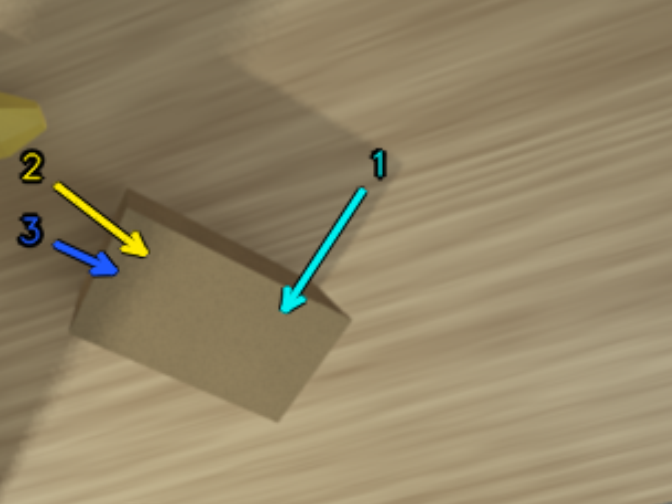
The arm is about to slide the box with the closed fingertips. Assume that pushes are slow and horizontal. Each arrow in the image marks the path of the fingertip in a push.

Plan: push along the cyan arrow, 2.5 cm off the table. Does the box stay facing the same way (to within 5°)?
No.
